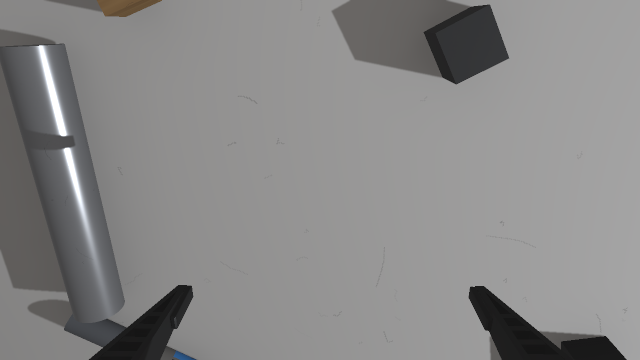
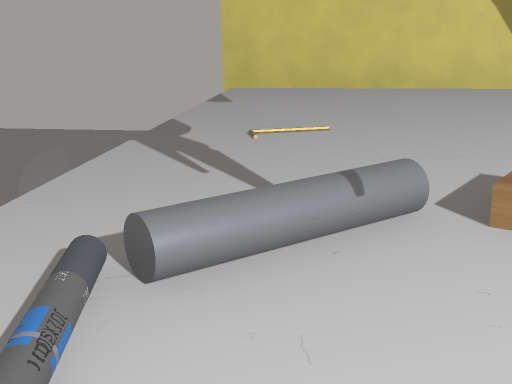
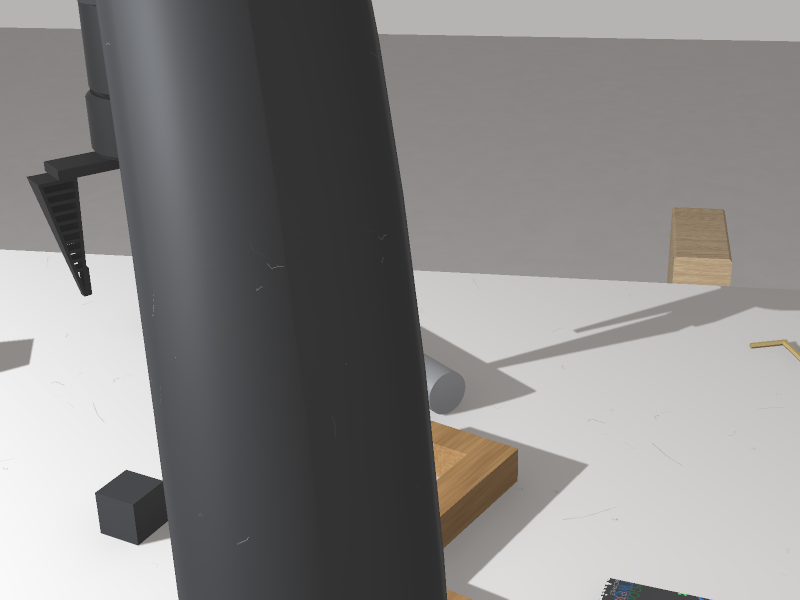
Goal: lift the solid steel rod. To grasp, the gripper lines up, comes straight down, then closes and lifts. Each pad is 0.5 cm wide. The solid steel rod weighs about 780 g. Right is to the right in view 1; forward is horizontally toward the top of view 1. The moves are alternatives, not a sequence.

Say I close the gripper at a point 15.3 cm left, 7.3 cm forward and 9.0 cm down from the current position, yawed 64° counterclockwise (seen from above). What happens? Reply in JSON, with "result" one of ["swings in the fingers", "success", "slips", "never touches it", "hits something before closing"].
{"result": "slips"}

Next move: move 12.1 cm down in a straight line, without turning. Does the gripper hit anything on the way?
Yes

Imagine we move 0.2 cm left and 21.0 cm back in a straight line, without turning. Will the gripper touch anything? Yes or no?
No

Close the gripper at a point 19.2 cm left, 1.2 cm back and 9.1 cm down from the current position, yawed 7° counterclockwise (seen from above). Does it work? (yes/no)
no

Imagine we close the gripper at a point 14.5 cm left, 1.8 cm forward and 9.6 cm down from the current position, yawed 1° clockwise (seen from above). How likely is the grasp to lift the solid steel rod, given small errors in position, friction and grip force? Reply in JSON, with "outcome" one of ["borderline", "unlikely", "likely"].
{"outcome": "borderline"}

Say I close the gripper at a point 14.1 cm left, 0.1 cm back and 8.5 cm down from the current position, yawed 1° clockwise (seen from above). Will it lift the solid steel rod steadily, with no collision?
No

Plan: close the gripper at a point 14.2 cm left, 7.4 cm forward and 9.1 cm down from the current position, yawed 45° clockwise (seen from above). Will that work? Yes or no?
No

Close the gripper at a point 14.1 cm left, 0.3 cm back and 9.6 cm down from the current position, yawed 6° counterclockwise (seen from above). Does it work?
Yes

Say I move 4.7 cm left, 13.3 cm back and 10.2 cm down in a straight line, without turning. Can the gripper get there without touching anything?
No.

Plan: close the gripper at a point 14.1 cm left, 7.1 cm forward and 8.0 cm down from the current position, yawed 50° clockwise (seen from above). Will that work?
No.
